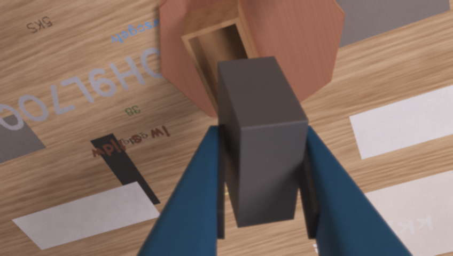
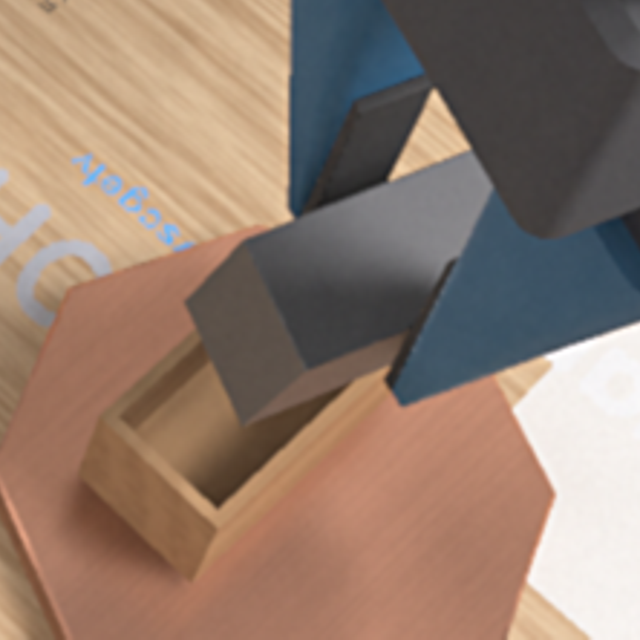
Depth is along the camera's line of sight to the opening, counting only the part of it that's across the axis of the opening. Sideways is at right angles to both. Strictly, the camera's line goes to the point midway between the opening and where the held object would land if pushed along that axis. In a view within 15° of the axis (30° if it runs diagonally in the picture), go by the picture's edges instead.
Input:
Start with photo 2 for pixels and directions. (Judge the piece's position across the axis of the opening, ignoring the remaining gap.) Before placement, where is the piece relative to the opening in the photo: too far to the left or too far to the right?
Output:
It's too far to the right.

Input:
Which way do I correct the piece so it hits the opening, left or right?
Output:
left

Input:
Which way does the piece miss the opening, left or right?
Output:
right

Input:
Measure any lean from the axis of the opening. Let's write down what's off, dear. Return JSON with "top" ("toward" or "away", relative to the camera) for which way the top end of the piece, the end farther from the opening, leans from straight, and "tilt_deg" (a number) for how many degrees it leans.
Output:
{"top": "toward", "tilt_deg": 8.6}

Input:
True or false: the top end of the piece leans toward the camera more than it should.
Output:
True

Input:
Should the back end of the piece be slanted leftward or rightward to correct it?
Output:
It should be slanted leftward.

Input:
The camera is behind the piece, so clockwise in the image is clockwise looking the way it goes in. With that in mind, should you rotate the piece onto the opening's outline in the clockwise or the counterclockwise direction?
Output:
Rotate it in the counterclockwise direction.
